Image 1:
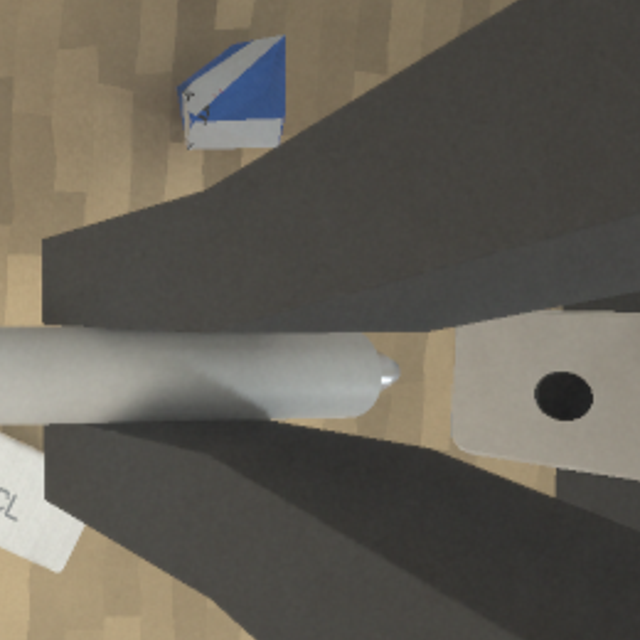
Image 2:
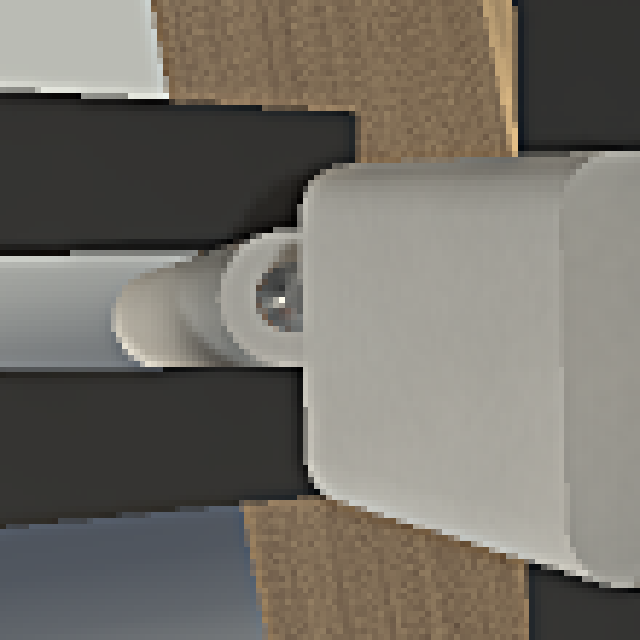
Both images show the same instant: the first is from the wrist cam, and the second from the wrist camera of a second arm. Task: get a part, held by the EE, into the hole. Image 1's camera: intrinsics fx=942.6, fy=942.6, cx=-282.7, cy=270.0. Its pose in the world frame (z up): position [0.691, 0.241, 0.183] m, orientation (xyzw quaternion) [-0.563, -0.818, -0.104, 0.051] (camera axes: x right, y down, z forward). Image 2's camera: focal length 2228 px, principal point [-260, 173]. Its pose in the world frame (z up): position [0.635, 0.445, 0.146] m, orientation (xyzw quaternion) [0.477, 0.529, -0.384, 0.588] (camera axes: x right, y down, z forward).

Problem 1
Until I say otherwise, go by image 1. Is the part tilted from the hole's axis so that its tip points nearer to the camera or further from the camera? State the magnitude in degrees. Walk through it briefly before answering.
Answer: Tip at [389, 370]
30 mm back along its center line: [87, 374]
If it were straight, that would be at [134, 353]
The difference has a component of 52.2 px further from the camera
At about 8.75 px/mm, that's 52.2 / 8.75 = 6.0 mm
Its tail end leans asin(6.0 / 30) = 12° that way, so its tip points nearer to the camera
Answer: 12 deg nearer

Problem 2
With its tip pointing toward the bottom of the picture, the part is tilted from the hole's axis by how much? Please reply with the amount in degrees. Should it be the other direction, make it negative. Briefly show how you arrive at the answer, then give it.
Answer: Tip at [389, 370]
30 mm back along its center line: [87, 374]
If it were straight, that would be at [134, 353]
The difference has a component of 24.5 px toward the bottom of the picture
At about 11.88 px/mm, that's 24.5 / 11.88 = 2.1 mm
Its tail end leans asin(2.1 / 30) = 4° that way, so its tip points toward the top of the picture
Answer: -4
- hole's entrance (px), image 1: [562, 396]
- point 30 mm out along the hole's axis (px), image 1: [354, 383]
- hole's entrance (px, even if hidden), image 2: [514, 342]
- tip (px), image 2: [304, 295]
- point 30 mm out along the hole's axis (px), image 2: [273, 314]
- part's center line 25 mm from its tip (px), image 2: [232, 307]
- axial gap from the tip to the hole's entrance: 25.4 mm
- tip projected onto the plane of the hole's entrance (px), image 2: [515, 314]
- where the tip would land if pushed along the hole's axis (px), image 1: [562, 382]
